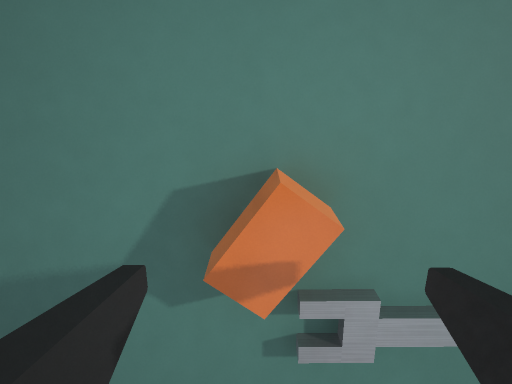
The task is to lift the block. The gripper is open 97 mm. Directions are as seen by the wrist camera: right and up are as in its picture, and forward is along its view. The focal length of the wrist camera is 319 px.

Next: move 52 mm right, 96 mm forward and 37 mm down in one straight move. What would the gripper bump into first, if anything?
The block
